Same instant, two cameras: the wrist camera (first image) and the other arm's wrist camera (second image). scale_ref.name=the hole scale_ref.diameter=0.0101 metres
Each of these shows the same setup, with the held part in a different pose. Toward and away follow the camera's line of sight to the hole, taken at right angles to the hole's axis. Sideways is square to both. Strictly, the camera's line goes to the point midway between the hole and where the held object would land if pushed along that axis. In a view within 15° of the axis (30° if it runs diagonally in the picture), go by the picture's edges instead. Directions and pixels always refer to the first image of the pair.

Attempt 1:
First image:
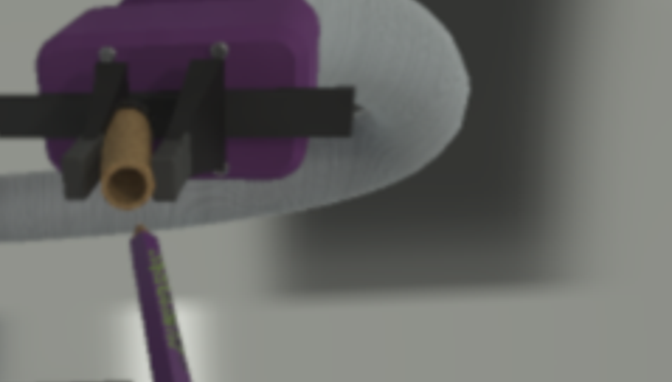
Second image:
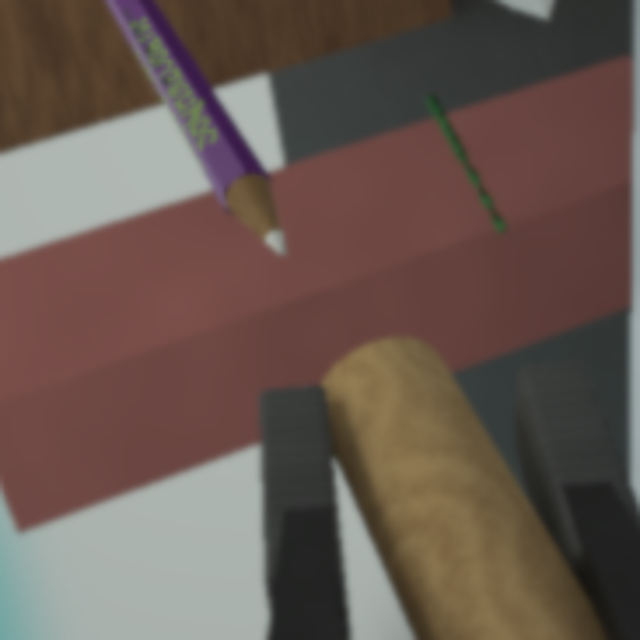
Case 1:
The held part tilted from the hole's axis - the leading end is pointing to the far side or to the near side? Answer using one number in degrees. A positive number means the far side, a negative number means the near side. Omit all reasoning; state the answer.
0
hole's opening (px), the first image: (127, 186)

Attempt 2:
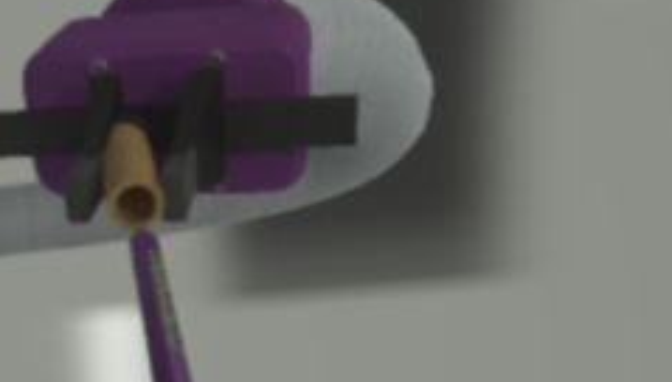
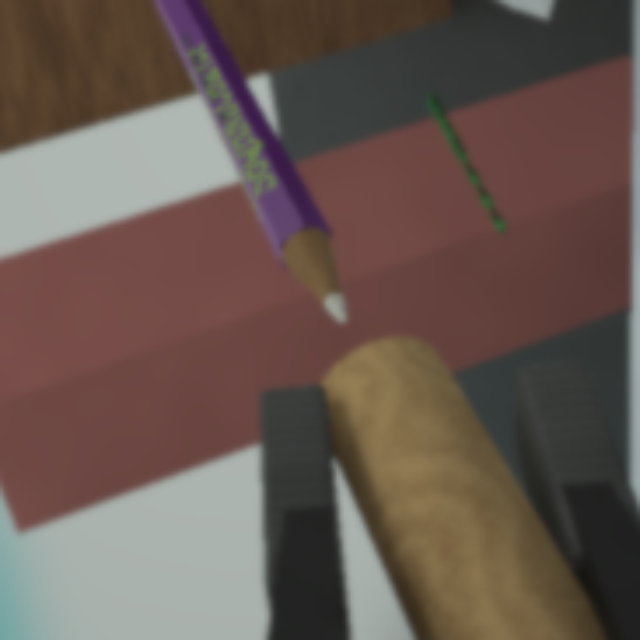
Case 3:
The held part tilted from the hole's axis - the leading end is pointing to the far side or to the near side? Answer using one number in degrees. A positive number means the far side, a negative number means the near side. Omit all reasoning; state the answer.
0
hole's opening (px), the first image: (135, 205)

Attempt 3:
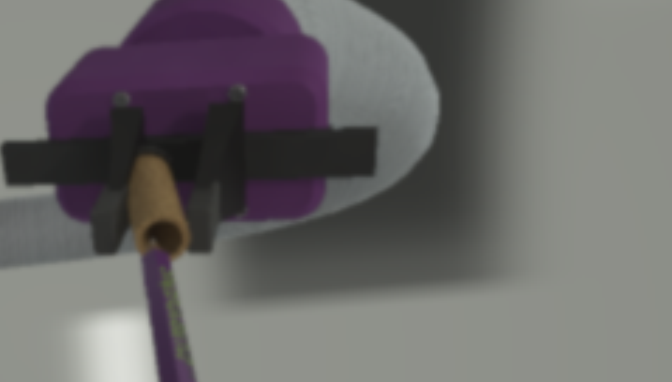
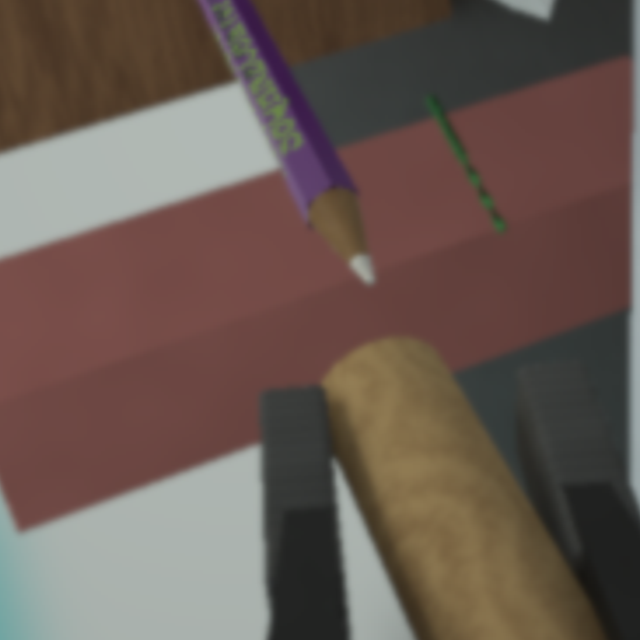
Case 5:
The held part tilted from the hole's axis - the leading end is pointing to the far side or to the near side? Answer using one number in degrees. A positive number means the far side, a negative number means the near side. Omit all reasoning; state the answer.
2
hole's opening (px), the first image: (162, 239)

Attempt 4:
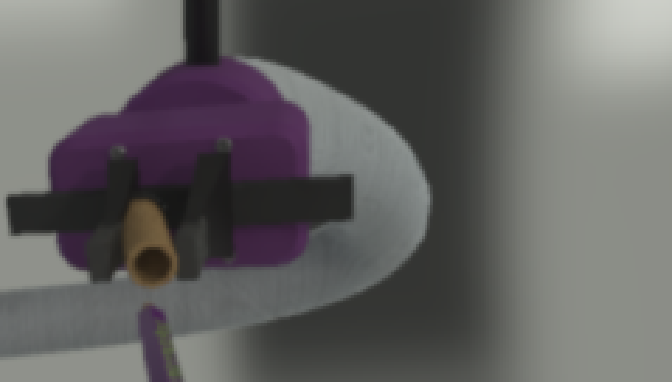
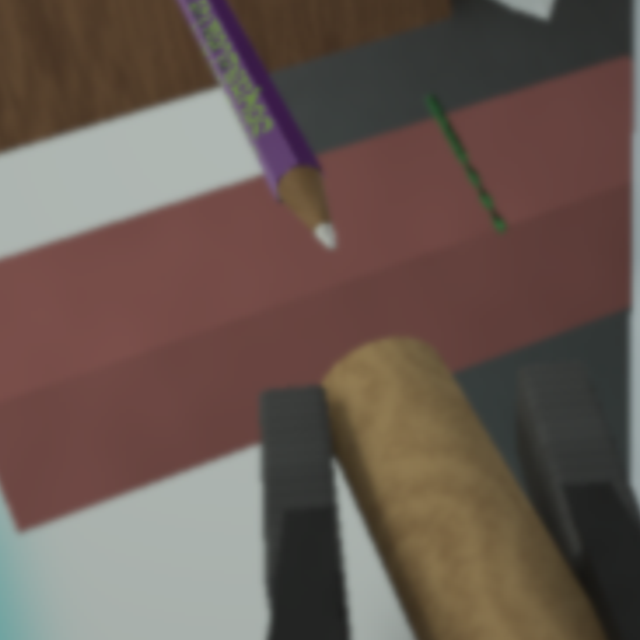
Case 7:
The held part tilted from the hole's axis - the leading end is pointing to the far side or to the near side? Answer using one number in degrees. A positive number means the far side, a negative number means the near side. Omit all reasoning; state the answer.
2
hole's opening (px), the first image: (152, 265)

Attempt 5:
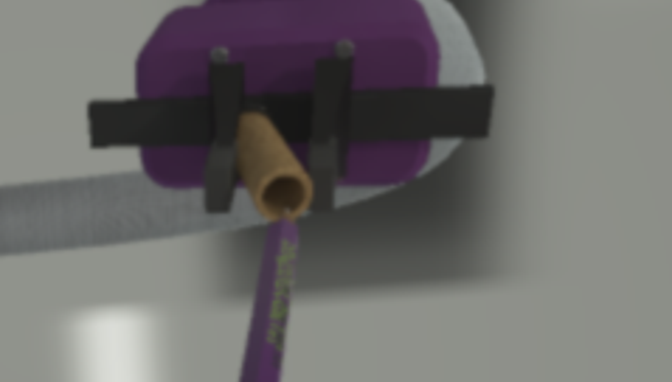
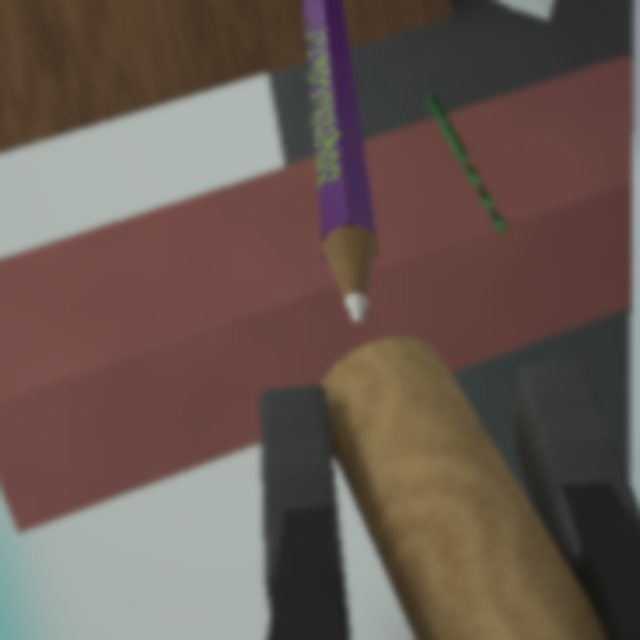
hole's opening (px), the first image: (283, 195)

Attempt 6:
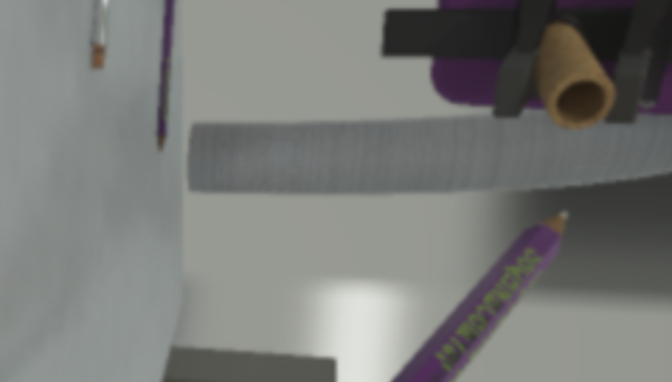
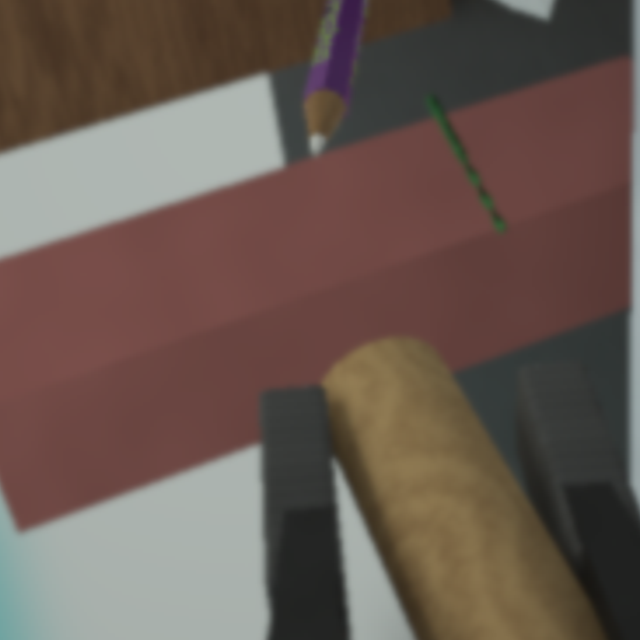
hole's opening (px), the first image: (580, 101)
